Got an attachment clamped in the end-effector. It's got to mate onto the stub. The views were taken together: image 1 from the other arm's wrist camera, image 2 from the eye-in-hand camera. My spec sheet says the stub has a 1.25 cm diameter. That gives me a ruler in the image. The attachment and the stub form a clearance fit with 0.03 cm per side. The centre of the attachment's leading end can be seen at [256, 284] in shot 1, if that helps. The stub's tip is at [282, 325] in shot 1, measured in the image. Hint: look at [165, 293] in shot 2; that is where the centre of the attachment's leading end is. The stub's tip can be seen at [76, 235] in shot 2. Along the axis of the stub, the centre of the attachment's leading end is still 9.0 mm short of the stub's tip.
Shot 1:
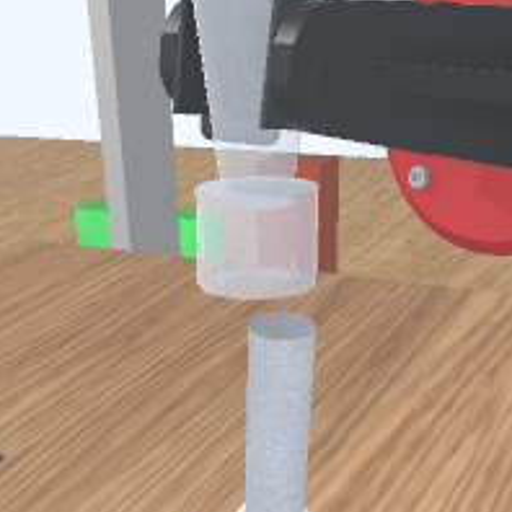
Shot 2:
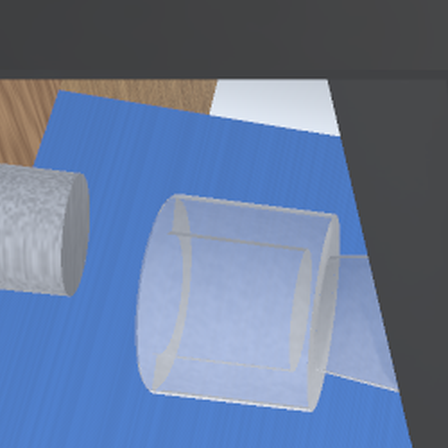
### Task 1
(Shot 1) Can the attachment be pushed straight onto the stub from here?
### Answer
No. Swing the attachment's tail end 7.3° nearer to the camera, pivoting on its leading end. Shift the attachment 4.9 mm to the right and 2.5 mm further from the camera. Then push it straight on.
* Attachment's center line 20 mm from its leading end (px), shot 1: [257, 166]
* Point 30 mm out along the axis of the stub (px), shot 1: [289, 159]
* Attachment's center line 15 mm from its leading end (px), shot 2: [308, 311]
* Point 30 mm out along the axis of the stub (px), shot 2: [371, 268]
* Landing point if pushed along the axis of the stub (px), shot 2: [76, 284]
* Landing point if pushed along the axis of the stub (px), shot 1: [255, 330]
